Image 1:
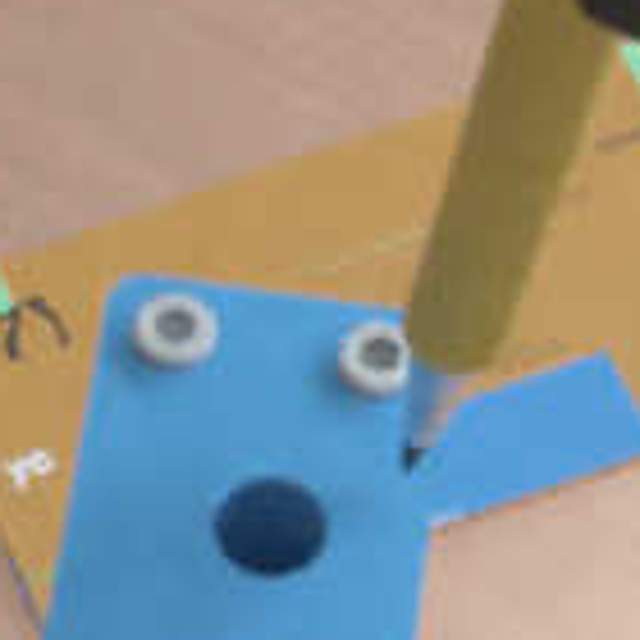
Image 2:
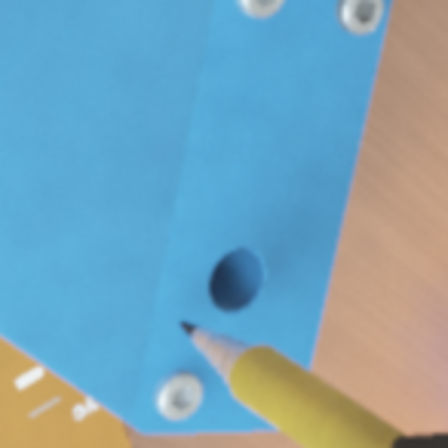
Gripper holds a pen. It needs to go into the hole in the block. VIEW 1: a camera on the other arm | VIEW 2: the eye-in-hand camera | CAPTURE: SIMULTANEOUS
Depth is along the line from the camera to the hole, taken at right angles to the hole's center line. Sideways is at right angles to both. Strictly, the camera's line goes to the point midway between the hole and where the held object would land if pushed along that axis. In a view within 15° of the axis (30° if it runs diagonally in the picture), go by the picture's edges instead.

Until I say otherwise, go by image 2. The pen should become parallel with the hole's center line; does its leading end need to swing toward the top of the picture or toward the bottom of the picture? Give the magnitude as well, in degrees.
down, 2°
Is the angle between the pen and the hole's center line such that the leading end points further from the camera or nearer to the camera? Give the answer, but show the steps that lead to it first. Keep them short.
If it were straight, the pen would be seen about 38° from end-on
It's seen about 36° from end-on
Its back end leans 38 - 36 = 2° nearer to the camera, so its leading end points further from the camera
So: further
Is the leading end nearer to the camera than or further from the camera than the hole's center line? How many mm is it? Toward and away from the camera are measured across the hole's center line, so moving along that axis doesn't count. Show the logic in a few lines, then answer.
Image 2: leading end at (181, 323), hole at (237, 280)
Image 1: leading end at (407, 468), hole at (269, 526)
Let g be the gap along the axis, d the offset away from image 2's camera, and s the offset downward in image 2
s ≈ 7.9 mm
In image 2 it looks -3.5 mm out along the axis: 0.63 g + 0.77 d - 0.02 s = -3.5
In image 1 it looks 9.0 mm across the axis (right is positive): -0.93 d + 0.37 s = 9.0
Solving: g = 2.7 mm, d = -6.5 mm
So: nearer, 6.5 mm
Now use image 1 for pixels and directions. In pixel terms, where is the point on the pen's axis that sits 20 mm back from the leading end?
(462, 307)
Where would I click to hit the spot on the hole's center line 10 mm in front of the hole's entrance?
(282, 452)
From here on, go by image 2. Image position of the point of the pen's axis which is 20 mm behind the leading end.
(268, 382)
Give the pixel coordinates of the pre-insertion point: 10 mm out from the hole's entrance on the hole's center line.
(284, 306)
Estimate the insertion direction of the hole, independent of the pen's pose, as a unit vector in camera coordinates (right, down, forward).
[-0.65, -0.34, 0.68]
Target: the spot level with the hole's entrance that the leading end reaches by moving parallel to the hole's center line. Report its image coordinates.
(169, 316)
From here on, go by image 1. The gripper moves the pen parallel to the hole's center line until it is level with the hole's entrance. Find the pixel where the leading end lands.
(402, 488)
